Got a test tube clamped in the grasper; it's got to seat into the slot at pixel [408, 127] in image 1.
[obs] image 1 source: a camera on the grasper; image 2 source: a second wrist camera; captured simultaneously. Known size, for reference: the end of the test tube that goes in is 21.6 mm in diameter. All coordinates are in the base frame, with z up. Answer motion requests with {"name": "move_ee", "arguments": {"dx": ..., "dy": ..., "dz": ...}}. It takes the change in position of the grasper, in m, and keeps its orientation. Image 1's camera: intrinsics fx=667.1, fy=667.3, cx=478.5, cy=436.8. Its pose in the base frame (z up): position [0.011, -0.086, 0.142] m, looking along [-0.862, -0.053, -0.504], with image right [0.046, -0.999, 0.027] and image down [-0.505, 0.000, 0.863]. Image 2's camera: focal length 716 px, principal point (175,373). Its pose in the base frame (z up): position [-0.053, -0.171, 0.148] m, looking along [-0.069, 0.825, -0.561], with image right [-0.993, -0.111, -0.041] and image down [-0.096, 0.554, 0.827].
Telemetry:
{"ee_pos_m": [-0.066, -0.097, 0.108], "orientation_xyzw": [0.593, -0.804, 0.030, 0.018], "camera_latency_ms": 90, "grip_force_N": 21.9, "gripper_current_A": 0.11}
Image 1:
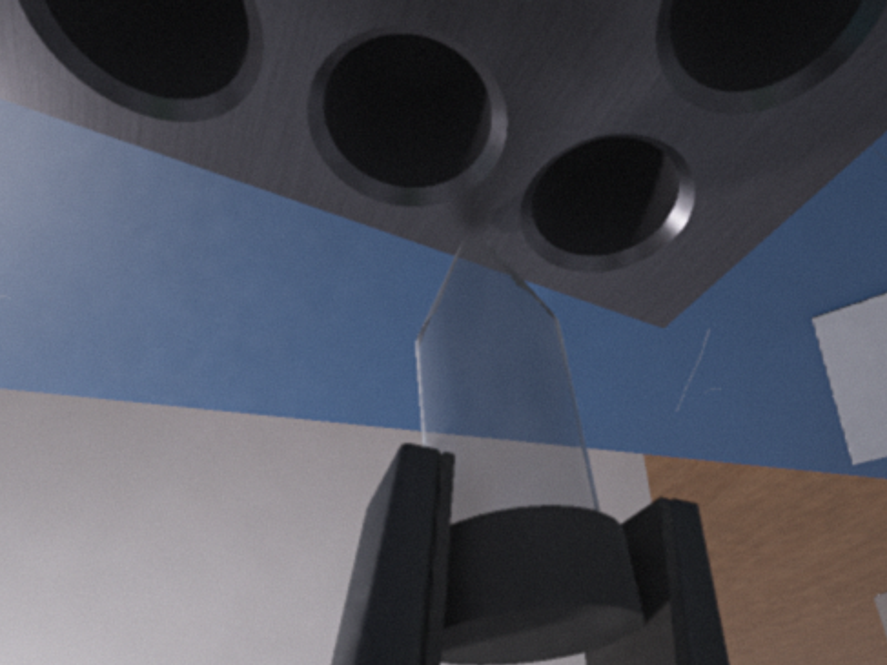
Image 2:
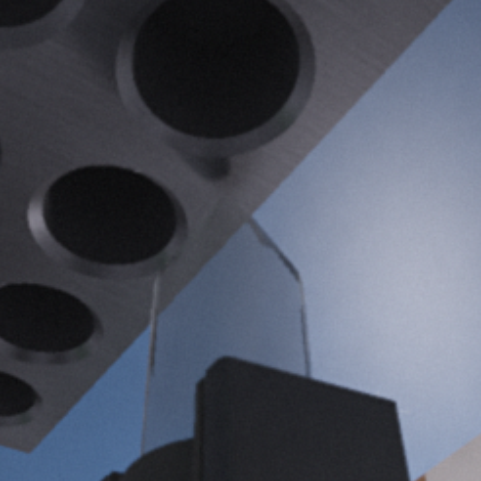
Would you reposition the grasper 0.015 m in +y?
{"name": "move_ee", "arguments": {"dx": 0.000, "dy": 0.015, "dz": 0.000}}
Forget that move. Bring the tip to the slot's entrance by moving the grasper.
{"name": "move_ee", "arguments": {"dx": 0.019, "dy": 0.010, "dz": -0.004}}
